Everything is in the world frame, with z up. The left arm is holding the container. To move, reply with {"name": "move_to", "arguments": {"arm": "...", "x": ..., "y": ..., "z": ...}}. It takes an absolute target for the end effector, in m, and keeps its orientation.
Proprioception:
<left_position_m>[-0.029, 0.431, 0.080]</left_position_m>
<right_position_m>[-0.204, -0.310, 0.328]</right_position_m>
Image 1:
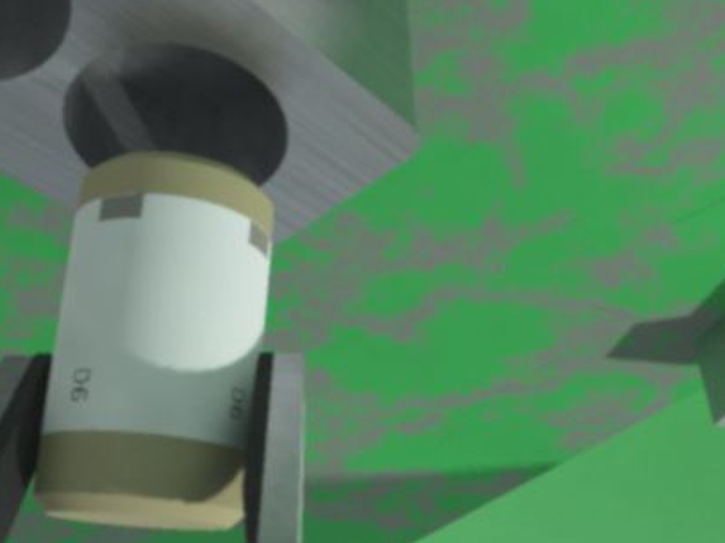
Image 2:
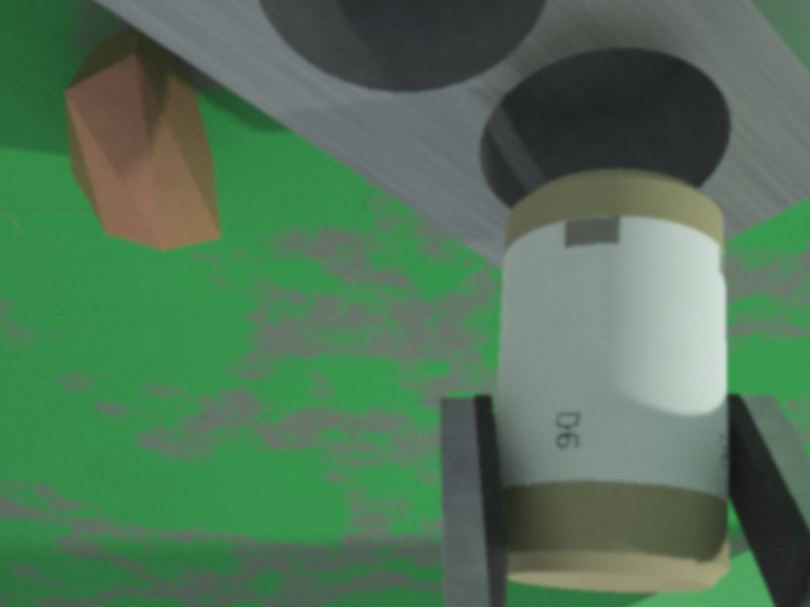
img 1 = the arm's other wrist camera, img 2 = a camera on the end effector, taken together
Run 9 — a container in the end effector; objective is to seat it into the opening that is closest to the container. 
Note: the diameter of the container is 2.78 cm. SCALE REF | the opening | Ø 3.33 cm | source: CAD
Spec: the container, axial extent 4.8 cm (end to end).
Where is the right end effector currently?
[-0.204, -0.310, 0.328]
